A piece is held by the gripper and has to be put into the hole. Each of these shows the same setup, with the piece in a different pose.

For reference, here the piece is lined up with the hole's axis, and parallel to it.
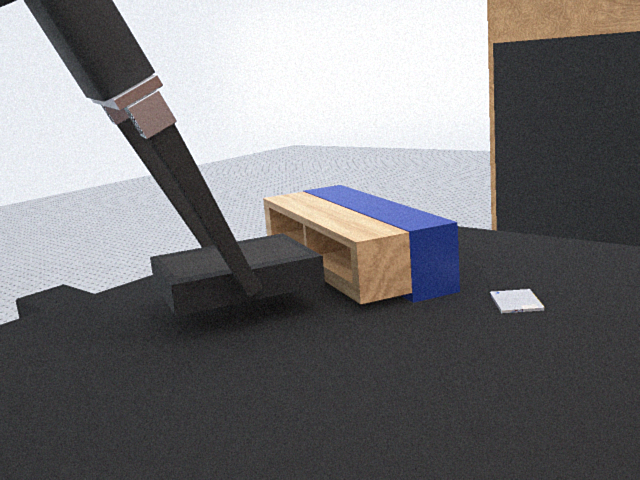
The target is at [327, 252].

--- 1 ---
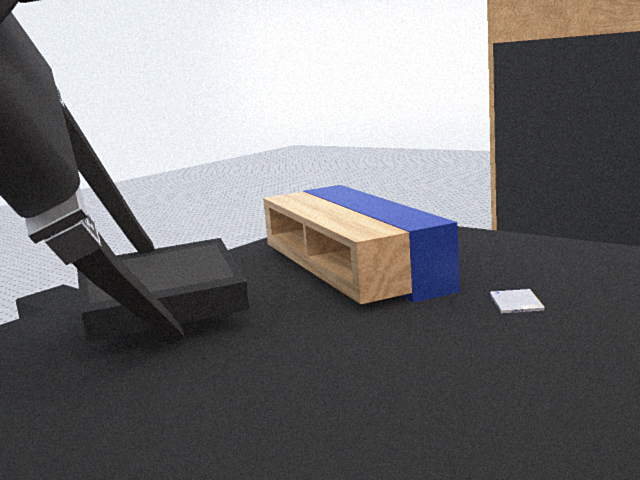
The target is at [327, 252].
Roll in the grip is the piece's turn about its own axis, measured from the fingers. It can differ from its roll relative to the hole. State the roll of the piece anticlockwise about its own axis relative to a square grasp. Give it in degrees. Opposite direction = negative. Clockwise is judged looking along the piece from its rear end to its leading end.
20.0
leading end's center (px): [234, 271]
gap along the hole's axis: 62.0 mm

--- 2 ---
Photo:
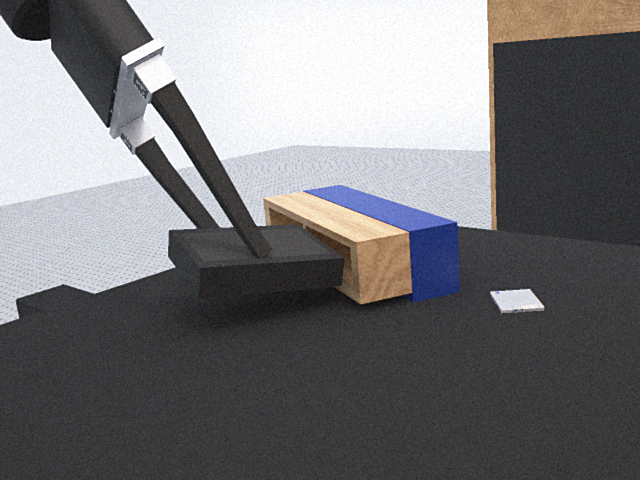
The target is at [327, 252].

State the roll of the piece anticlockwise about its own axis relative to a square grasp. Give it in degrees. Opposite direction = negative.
-28.4
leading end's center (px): [319, 253]
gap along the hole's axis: 4.2 mm

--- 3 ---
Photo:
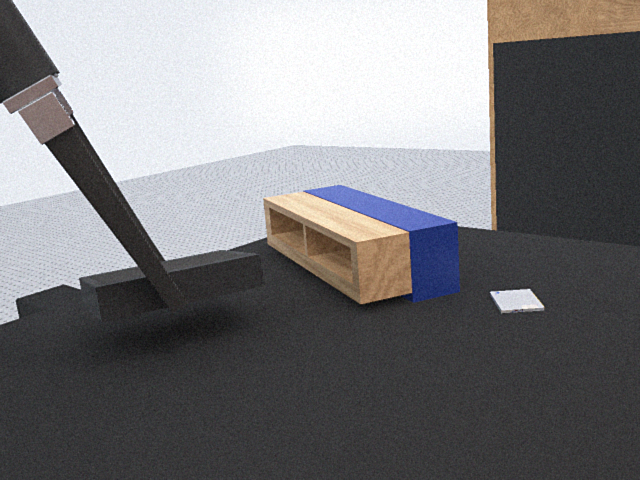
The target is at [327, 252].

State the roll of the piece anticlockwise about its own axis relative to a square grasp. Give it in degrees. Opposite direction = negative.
9.8
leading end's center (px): [242, 266]
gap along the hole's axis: 58.2 mm

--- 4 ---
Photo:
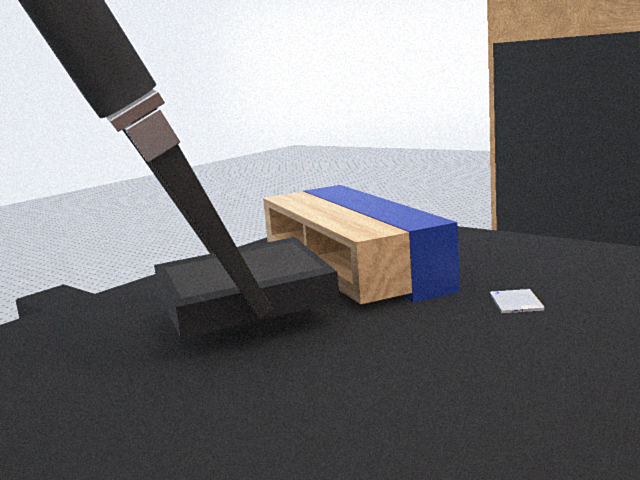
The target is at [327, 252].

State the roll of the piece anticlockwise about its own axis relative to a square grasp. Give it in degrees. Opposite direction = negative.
0.0
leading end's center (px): [316, 266]
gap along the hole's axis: 19.1 mm

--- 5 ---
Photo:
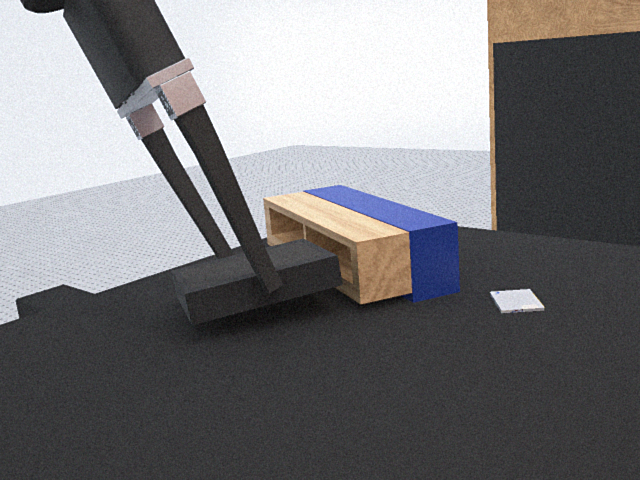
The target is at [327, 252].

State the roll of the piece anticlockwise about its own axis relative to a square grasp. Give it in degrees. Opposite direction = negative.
-4.6
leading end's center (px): [322, 259]
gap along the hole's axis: 7.8 mm

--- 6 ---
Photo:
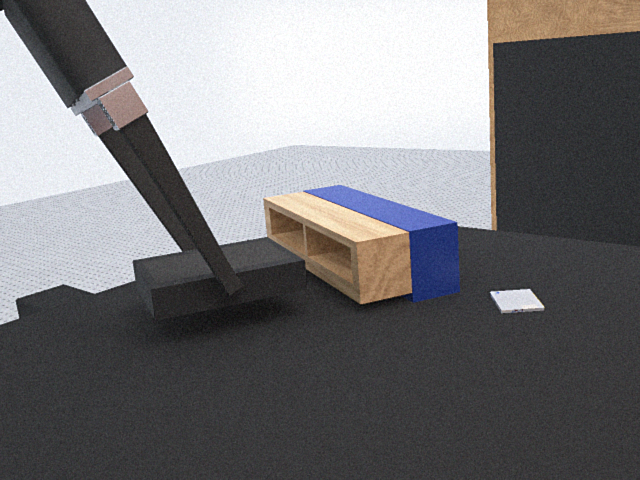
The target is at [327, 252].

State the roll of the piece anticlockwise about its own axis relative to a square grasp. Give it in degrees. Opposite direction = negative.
-5.5
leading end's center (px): [286, 261]
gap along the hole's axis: 27.5 mm
